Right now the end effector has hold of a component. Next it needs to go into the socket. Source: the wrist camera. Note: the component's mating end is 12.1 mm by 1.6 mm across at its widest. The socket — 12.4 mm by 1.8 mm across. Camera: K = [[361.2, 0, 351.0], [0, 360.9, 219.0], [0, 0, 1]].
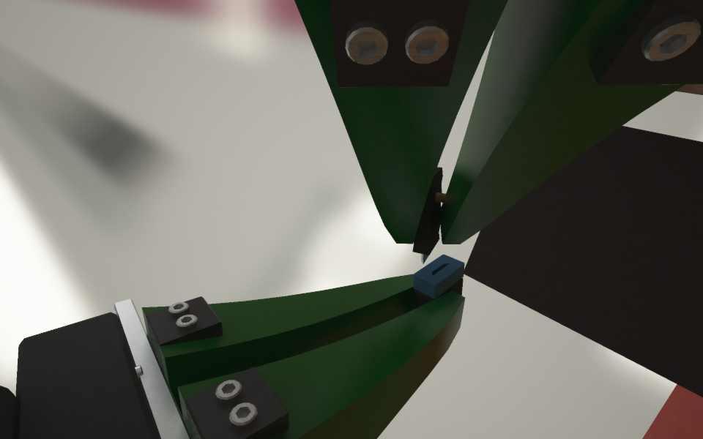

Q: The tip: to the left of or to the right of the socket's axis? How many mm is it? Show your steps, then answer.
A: Tip at (426, 257), socket at (439, 268)
Gap along the axis ≈ 5.1 mm
Pushed straight in, it lands at (425, 267)
Its miss has a component of 14.0 px to the left
Scale that way ≈ 2.39 px/mm
Offset = 14.0 / 2.39 = 5.9 mm
=> 5.9 mm left
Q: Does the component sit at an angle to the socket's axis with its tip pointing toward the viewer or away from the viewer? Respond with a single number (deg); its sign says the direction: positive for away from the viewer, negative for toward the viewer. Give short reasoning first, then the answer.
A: If it were straight, the component would be seen about 58° from end-on
It's seen about 58° from end-on
Its back end leans 58 - 58 = 0°
=> 0
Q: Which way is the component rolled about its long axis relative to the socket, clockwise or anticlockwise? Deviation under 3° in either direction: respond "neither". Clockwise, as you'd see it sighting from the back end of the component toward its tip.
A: anticlockwise
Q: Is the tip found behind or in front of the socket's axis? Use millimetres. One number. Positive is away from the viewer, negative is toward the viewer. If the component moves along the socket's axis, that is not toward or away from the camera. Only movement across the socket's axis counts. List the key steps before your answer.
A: Tip at (426, 257), socket at (439, 268)
Gap along the axis ≈ 5.1 mm
Pushed straight in, it lands at (425, 267)
Its miss has a component of 0.4 px away from the viewer
Scale that way ≈ 1.29 px/mm
Offset = 0.4 / 1.29 = 0.3 mm
=> 0.3
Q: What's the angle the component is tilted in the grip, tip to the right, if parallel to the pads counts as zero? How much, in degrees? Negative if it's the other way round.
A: 3
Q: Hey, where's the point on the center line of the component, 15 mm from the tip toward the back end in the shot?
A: (427, 225)
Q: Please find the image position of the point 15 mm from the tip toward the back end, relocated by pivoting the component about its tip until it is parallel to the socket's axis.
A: (427, 225)
